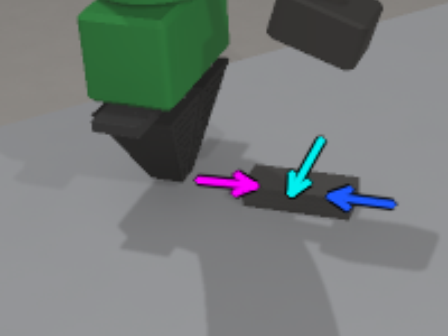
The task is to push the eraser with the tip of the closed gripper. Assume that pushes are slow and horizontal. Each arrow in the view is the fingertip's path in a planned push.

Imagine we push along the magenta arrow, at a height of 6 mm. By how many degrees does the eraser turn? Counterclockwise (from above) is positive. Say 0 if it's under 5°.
0

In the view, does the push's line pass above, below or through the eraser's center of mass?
Through it

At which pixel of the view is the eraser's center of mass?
(301, 191)
